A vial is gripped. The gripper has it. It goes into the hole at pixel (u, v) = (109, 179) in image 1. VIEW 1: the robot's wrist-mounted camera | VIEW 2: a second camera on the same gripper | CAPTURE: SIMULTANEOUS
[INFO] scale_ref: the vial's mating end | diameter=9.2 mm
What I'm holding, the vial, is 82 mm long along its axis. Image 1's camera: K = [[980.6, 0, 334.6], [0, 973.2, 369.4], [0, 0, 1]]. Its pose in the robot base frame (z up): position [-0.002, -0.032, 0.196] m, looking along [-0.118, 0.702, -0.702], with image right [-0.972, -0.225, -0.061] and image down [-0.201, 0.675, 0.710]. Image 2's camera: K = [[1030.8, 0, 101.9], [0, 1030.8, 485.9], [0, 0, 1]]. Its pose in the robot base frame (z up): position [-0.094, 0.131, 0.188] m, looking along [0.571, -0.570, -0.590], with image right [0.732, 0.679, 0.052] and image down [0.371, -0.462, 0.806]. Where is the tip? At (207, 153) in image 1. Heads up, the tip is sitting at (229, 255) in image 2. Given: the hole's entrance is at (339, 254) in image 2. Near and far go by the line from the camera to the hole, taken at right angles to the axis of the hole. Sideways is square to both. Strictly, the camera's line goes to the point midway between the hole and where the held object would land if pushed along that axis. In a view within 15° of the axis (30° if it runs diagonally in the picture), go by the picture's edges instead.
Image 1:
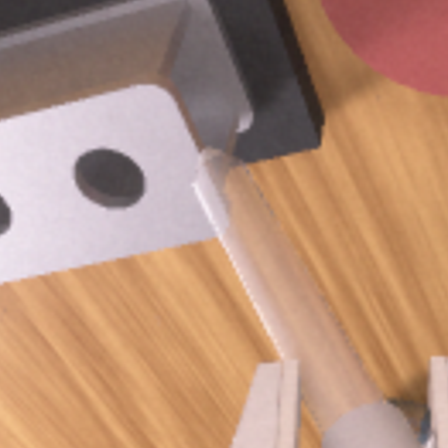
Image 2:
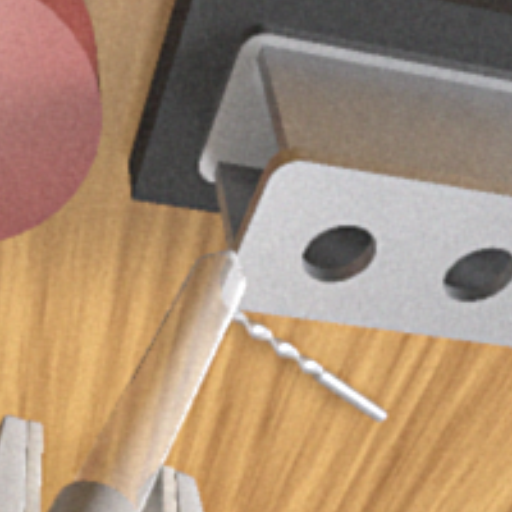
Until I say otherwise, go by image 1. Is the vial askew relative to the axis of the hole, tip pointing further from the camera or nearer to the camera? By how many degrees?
Further, 10°

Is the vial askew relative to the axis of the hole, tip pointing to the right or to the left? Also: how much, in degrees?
Left, 23°

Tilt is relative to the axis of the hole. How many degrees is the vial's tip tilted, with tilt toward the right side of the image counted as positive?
-23°

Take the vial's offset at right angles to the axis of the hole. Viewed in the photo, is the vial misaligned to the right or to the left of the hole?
Right

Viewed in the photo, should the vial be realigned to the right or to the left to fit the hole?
Left

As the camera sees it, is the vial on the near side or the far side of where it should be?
the near side

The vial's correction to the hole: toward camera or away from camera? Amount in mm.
Away from camera, 13.9 mm.

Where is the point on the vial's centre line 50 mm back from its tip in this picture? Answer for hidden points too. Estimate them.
(311, 342)

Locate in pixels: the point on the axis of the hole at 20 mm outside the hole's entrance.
(82, 249)

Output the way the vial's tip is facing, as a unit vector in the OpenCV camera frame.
[-0.37, -0.66, 0.66]

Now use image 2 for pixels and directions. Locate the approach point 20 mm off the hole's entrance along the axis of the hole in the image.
(362, 338)

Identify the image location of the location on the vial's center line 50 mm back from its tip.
(140, 429)

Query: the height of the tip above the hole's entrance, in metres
0.0023 m

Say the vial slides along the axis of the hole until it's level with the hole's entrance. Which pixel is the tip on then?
(227, 246)

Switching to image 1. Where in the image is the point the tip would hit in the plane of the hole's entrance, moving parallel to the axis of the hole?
(209, 146)
